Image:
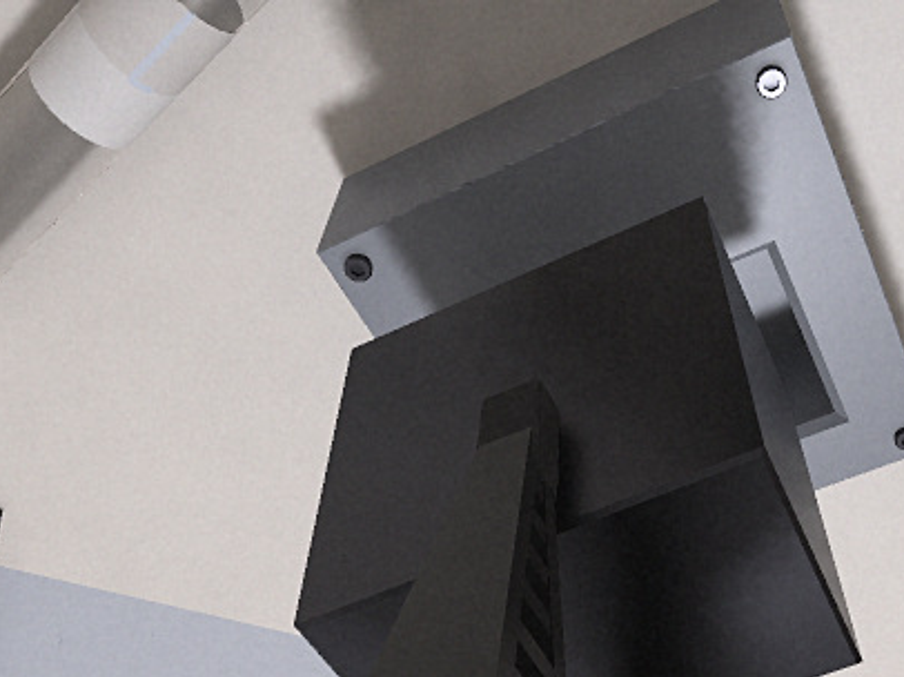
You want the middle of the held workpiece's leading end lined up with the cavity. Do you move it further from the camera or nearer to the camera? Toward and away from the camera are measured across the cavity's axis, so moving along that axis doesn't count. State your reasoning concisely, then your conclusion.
Leading end at (573,366), cavity at (654,397)
Gap along the axis ≈ 30.7 mm
Pushed straight in, it lands at (575,275)
Its miss has a component of 124.2 px nearer to the camera
Scale that way ≈ 4.63 px/mm
Offset = 124.2 / 4.63 = 26.8 mm
Answer: further

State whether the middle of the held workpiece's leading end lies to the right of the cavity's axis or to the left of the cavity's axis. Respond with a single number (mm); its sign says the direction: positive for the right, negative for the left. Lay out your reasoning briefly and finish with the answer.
Leading end at (573,366), cavity at (654,397)
Gap along the axis ≈ 30.7 mm
Pushed straight in, it lands at (575,275)
Its miss has a component of 76.1 px to the left
Scale that way ≈ 5.34 px/mm
Offset = 76.1 / 5.34 = 14.3 mm
Answer: -14.3

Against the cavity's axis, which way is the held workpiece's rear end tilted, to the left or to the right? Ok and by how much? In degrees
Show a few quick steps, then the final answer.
Leading end at (573,366)
50 mm back along its center line: (583,572)
If it were straight, that would be at (567,573)
The difference has a component of 16.1 px to the right
At about 7.66 px/mm, that's 16.1 / 7.66 = 2.1 mm
Its rear end leans asin(2.1 / 50) = 2° that way, so its leading end points to the left
Answer: right, 2°

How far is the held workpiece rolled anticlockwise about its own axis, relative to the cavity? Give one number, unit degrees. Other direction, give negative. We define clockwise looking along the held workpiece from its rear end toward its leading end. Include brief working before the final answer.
Across its leading end, its midline runs from (415,431) to (741,297)
Matched to the cavity, that would run from (416,433) to (740,295)
So it's rolled about 1° clockwise
Answer: -1

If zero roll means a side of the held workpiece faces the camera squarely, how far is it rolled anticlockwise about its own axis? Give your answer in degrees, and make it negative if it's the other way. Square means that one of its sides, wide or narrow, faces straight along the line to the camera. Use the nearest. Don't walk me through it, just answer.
23
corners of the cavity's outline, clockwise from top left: (467,377), (767,253), (836,417), (558,520)
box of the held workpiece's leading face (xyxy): [358, 200, 778, 507]
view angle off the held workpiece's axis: 32°
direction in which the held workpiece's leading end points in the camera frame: [-0.05, -0.64, 0.77]
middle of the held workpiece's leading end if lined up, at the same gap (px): (660,495)
